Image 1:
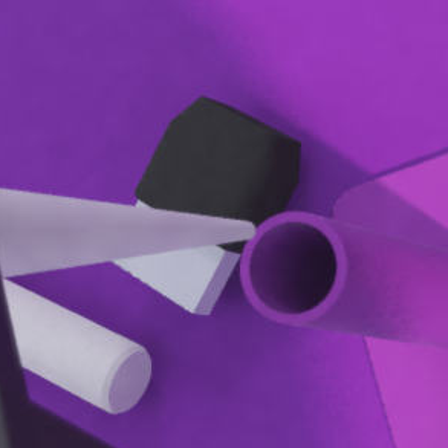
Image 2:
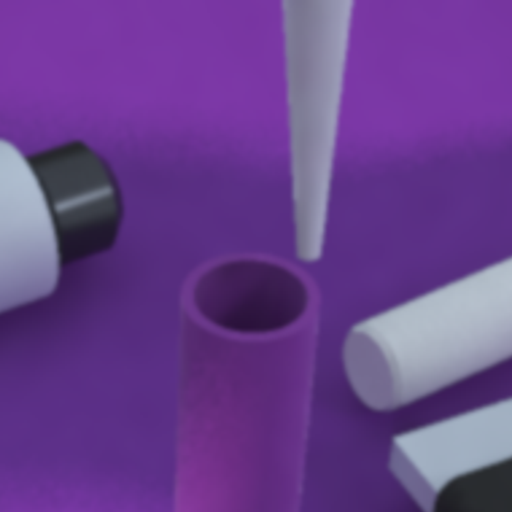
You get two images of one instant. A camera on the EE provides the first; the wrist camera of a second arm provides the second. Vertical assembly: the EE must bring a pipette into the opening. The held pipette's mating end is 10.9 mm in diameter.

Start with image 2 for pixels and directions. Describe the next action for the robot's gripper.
Swing the pipette's rear end 3° right and 8° closer to the camera, pivoting on its tip. Shift the pipette 5.3 mm left and 1.0 mm closer to the camera. Then slide it straight in.
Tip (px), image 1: (247, 230)
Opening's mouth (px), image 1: (292, 267)
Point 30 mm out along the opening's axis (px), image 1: (162, 240)
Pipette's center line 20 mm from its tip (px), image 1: (145, 231)
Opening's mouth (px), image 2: (250, 296)
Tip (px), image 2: (308, 254)
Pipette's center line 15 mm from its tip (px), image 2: (313, 103)
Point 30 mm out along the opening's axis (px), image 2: (269, 10)
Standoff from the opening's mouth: 4.6 mm
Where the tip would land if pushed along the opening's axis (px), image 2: (305, 293)
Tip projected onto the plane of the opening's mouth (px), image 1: (265, 234)

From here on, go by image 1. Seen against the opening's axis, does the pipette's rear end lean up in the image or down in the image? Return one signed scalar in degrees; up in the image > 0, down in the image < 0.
-8

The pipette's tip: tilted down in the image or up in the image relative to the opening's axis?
Up
